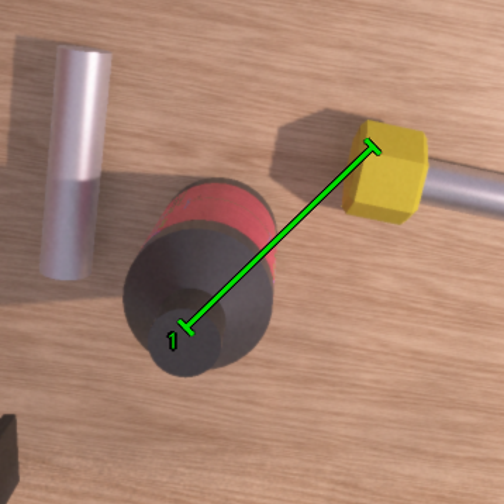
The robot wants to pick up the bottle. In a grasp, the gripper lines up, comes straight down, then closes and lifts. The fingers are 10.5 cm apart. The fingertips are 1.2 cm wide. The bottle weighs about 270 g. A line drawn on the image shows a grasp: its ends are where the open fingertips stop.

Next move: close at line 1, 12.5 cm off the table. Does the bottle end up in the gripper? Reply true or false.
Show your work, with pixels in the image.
Open fingertips: (186, 327) and (372, 146)
Way in: a finger hits the bottle at (186, 361).
Answer: false
